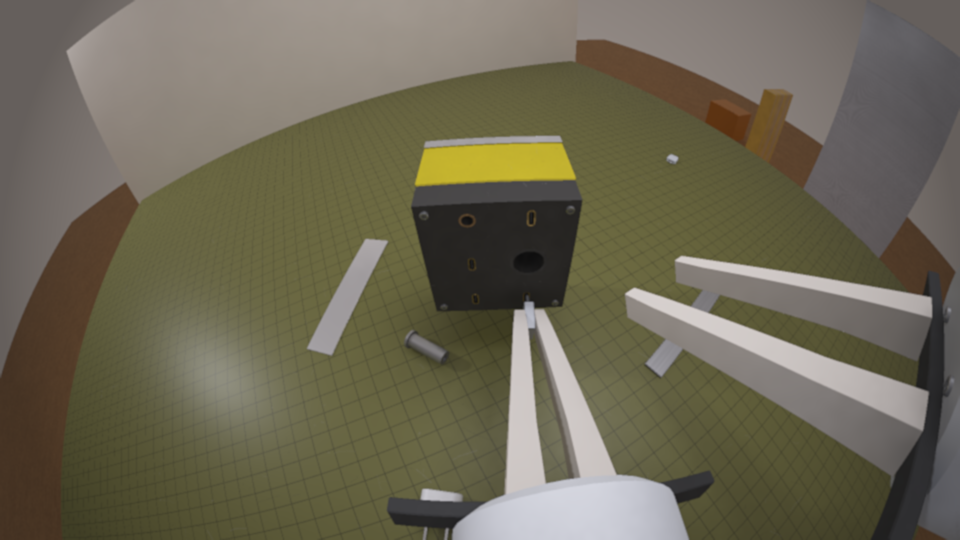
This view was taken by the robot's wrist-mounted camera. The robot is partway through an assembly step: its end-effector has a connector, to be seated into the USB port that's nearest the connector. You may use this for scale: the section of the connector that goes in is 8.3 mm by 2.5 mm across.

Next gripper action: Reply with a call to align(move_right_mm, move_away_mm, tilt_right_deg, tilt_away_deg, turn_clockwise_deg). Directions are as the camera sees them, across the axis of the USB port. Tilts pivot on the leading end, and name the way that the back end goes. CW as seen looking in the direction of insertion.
align(0.0, 0.0, 0, 1, -3)

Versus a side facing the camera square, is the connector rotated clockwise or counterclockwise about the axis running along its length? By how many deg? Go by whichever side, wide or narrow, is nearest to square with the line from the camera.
Unclear from this view: somewhere between 33 deg clockwise and 5 deg clockwise. I'd look again from closer, or from another side.

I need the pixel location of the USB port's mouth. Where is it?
(526, 297)

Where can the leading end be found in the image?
(526, 299)

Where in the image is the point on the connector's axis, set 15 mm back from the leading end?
(528, 319)

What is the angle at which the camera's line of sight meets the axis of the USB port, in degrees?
53

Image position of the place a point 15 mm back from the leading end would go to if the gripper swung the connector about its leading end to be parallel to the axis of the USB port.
(528, 320)

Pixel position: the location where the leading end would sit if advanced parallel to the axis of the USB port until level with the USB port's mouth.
(526, 297)

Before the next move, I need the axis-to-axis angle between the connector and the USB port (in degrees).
1
